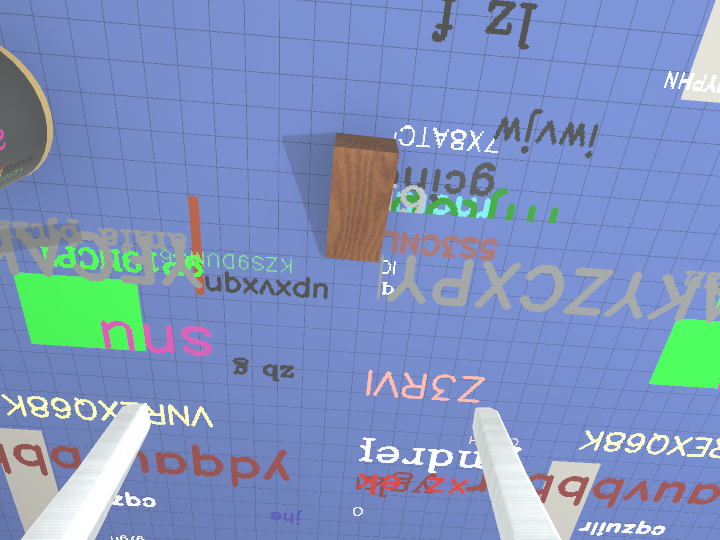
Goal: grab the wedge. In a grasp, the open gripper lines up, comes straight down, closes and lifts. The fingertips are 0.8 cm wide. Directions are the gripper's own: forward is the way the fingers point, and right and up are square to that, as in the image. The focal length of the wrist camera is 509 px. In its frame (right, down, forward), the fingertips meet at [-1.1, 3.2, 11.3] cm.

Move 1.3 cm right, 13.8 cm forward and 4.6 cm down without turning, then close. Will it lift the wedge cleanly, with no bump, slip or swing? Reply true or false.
false

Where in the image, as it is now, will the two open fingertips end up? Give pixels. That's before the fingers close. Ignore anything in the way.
[291, 289] and [434, 291]

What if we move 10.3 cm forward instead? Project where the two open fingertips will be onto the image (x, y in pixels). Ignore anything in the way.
[244, 231] and [423, 233]
